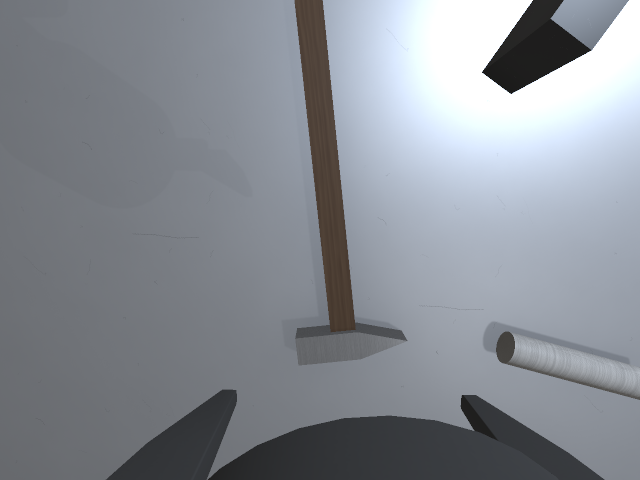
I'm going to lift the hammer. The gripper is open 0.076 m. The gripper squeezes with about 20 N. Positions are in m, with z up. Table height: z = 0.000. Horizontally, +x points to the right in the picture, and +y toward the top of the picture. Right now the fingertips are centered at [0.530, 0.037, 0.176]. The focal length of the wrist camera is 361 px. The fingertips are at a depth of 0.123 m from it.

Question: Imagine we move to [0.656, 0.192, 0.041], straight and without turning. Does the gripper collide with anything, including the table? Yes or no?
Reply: No
